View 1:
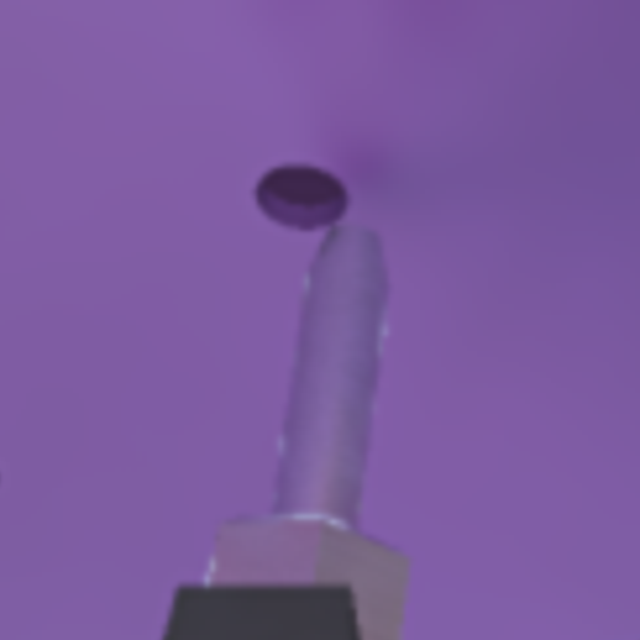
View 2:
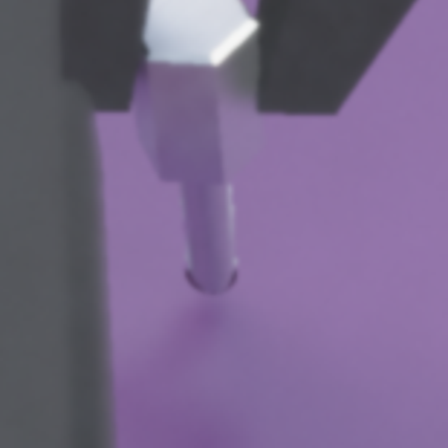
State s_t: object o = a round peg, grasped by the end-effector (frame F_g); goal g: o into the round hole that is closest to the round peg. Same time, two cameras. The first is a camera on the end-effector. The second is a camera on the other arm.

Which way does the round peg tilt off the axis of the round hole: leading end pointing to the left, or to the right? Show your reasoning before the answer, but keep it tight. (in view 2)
Leading end at (213, 281)
30 mm back along its center line: (192, 47)
If it were straight, that would be at (261, 69)
The difference has a component of 72.7 px to the left
At about 12.15 px/mm, that's 72.7 / 12.15 = 6.0 mm
Its rear end leans asin(6.0 / 30) = 12° that way, so its leading end points to the right
So: right

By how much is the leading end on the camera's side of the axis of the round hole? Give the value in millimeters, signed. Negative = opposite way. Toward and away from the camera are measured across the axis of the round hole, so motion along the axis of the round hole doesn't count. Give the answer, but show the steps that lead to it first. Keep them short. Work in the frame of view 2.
View 2: leading end at (213, 281), round hole at (210, 272)
View 1: leading end at (354, 238), round hole at (301, 197)
Let g be the gap along the axis, d the offset away from view 2's camera, and s the offset to the right in view 2
s ≈ 0.5 mm
In view 2 it looks -0.8 mm out along the axis: 0.6 g + 0.8 d = -0.8
In view 1 it looks 1.8 mm out along the axis: 0.74 g - 0.07 d - 0.67 s = 1.8
Solving: g = 2.6 mm, d = -3.0 mm
So: 3.0

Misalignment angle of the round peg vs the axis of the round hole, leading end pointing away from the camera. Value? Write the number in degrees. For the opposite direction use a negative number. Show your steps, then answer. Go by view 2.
If it were straight, the round peg would be seen about 37° from end-on
It's seen about 40° from end-on
Its rear end leans 40 - 37 = 3° further from the camera, so its leading end points nearer to the camera
So: -3

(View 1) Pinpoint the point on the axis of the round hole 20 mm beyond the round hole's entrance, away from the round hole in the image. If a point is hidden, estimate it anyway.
(277, 506)

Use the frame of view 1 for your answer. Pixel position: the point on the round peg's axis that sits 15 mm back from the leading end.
(318, 497)

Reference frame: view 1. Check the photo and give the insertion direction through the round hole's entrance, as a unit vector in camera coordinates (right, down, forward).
[0.00, -0.89, 0.46]

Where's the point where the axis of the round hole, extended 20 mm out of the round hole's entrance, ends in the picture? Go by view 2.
(240, 137)

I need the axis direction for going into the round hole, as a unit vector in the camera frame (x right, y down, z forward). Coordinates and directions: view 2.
[-0.17, 0.62, 0.77]

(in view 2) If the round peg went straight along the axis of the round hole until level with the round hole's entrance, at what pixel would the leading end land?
(210, 298)

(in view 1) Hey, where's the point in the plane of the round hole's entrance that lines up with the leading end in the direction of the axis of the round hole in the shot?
(356, 202)

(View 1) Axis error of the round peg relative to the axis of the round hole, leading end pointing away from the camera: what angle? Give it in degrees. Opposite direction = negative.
-11

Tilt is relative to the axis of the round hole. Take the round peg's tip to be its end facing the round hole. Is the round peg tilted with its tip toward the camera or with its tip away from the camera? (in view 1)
It's tilted 11° with its tip toward the camera.
